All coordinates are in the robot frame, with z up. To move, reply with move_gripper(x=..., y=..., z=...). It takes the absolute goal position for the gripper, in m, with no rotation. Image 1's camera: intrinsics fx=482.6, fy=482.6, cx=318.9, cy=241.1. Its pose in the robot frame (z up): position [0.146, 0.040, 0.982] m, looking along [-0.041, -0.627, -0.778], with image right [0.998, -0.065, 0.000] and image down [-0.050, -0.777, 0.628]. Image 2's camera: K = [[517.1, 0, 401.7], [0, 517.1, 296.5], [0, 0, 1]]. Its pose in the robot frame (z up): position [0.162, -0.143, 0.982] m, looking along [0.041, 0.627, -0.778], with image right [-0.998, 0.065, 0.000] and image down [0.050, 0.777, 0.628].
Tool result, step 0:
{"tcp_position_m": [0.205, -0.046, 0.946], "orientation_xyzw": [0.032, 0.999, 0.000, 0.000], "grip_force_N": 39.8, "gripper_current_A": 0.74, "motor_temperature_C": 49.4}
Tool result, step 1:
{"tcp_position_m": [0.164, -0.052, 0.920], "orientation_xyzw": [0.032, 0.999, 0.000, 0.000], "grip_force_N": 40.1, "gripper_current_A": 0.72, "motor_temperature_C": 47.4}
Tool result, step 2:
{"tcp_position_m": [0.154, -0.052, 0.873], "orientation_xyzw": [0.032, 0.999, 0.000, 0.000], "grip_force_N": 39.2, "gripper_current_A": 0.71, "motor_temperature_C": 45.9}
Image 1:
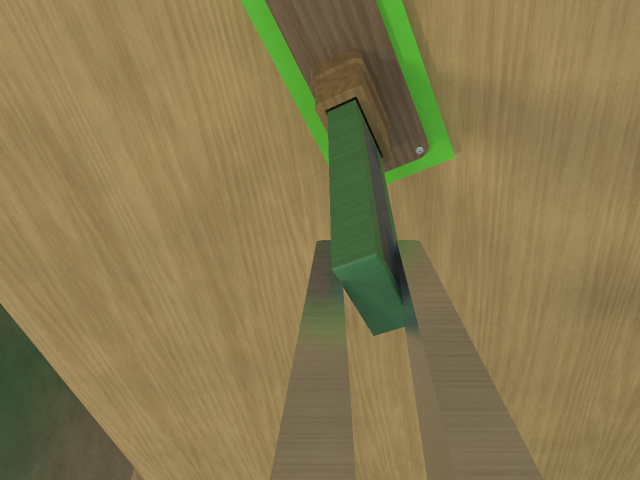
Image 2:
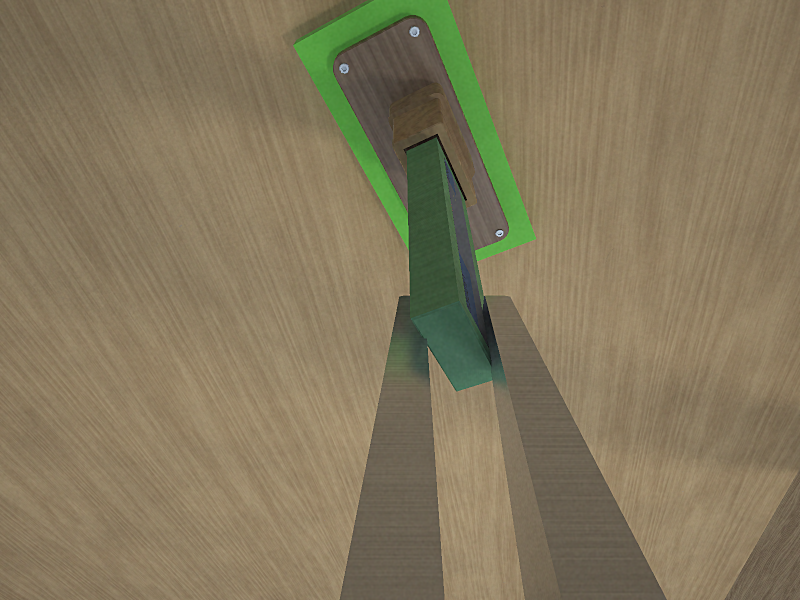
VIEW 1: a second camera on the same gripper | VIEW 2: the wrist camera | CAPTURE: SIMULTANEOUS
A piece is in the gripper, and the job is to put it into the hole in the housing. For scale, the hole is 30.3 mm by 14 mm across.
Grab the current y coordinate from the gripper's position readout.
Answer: -0.052
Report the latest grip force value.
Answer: 39.2 N
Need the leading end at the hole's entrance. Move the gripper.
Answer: move_gripper(x=0.154, y=-0.052, z=0.873)
